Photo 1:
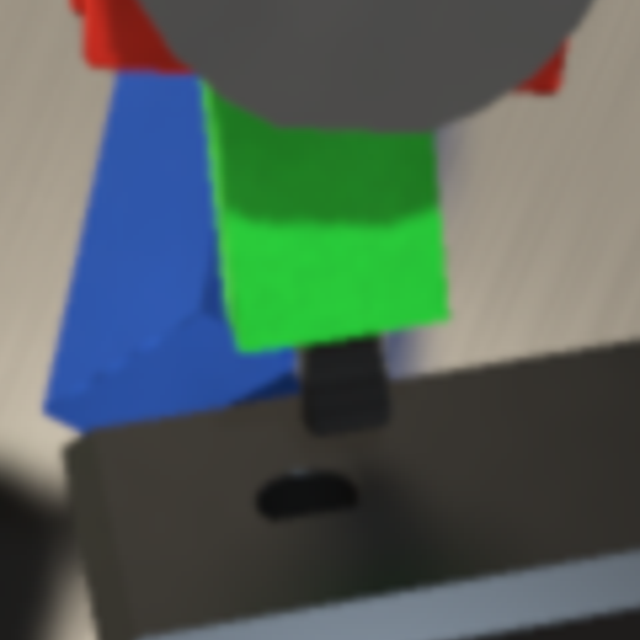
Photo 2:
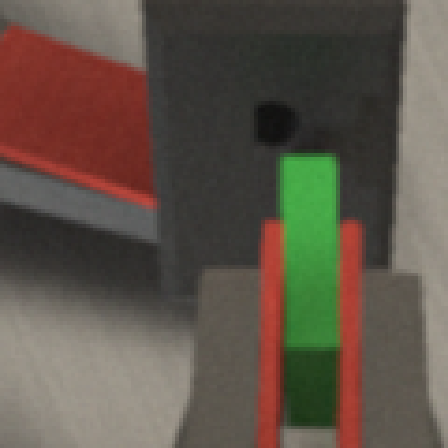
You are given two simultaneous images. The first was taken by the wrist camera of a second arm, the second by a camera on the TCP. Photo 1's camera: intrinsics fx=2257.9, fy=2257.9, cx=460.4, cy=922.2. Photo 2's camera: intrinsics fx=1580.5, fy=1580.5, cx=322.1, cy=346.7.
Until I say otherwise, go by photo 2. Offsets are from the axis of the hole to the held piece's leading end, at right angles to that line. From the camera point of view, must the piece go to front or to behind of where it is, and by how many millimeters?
To front, 2 mm

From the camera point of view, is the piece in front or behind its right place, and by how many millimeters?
Behind, 2 mm

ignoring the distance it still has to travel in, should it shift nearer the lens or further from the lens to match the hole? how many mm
nearer the lens, 2 mm

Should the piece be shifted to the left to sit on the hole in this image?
Yes
